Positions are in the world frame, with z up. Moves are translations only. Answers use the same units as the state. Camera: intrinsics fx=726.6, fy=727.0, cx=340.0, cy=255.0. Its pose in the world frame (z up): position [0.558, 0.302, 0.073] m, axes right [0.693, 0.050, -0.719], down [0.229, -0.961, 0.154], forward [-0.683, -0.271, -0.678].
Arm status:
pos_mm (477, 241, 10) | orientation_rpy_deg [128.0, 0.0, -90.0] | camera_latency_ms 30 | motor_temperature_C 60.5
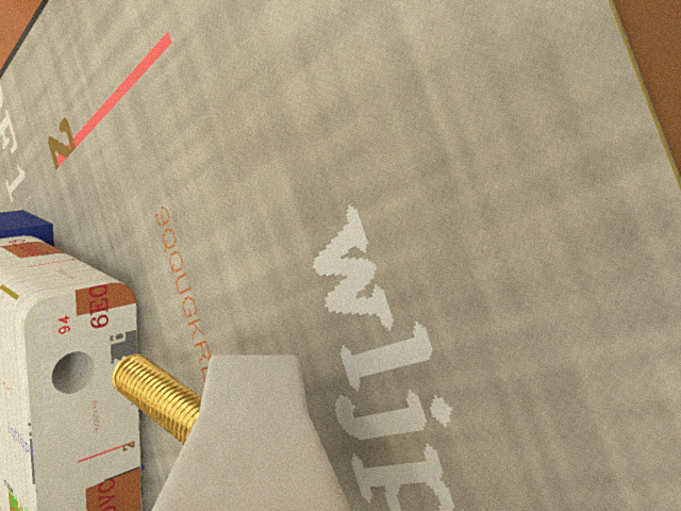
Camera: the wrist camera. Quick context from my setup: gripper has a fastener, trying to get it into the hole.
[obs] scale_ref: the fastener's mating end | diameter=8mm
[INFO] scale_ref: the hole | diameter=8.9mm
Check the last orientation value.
[128.0, 0.0, -90.0]
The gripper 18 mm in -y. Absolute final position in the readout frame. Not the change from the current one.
(477, 223, 10)
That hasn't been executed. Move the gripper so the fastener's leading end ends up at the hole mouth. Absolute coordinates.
(460, 236, 14)
